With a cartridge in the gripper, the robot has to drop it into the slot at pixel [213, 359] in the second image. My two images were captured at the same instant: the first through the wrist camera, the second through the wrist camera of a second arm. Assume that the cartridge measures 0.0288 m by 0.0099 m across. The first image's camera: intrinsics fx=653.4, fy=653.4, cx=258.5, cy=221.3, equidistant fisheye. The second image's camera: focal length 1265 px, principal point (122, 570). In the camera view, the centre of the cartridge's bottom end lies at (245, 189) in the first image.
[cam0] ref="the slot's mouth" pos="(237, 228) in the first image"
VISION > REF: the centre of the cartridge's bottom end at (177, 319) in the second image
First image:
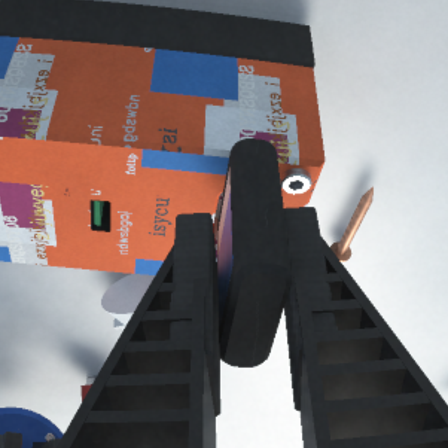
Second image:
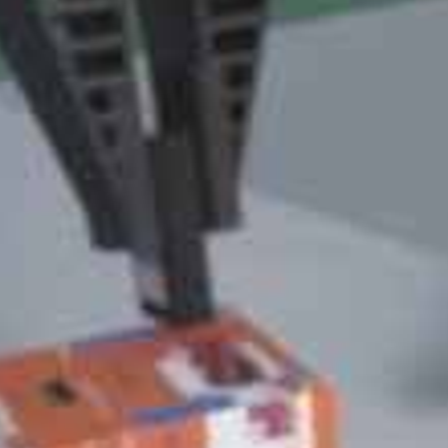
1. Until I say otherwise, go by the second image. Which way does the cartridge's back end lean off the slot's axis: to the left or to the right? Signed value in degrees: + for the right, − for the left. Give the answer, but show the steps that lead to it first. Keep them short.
Leading end at (177, 319)
30 mm back along its center line: (156, 176)
If it were straight, that would be at (167, 179)
The difference has a component of 11.3 px to the left
At about 4.85 px/mm, that's 11.3 / 4.85 = 2.3 mm
Its back end leans asin(2.3 / 30) = 4° that way, so its leading end points to the right
Answer: -4
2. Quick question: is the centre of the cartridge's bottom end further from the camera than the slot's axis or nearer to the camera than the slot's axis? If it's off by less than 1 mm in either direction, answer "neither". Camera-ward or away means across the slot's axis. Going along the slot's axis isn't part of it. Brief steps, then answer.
The second image: leading end at (177, 319), slot at (213, 359)
The first image: leading end at (245, 189), slot at (237, 228)
Let g be the gap along the axis, d the offset away from the second image's camera, and s the offset to the right in the second image
s ≈ -7.1 mm
In the second image it looks 9.1 mm out along the axis: 0.93 g + 0.38 d + 0.01 s = 9.1
In the first image it looks -8.6 mm out along the axis: 0.81 g - 0.52 d + 0.28 s = -8.6
Solving: g = 2.9 mm, d = 17.2 mm
Answer: further
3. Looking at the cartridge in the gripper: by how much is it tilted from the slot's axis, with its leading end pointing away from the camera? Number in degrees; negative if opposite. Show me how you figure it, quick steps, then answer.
If it were straight, the cartridge would be seen about 70° from end-on
It's seen about 80° from end-on
Its back end leans 80 - 70 = 10° further from the camera, so its leading end points nearer to the camera
Answer: -10
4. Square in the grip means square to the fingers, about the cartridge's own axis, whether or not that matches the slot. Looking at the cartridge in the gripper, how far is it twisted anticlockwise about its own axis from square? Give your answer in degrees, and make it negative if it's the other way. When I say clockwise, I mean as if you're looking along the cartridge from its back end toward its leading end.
-11
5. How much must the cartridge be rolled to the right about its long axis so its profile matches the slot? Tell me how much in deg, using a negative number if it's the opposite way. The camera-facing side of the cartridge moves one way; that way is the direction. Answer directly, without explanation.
0
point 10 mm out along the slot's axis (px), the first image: (237, 262)
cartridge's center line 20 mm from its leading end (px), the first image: (249, 252)
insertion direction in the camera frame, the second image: [0.09, 0.85, 0.52]
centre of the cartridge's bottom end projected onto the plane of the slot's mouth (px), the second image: (178, 331)
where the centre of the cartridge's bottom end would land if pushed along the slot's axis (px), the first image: (245, 179)
